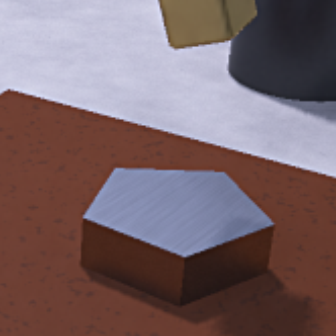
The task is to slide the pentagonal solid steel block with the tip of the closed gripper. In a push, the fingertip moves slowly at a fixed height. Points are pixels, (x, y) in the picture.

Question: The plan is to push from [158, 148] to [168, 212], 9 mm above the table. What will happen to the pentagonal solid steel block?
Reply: It slides along with almost no turn.
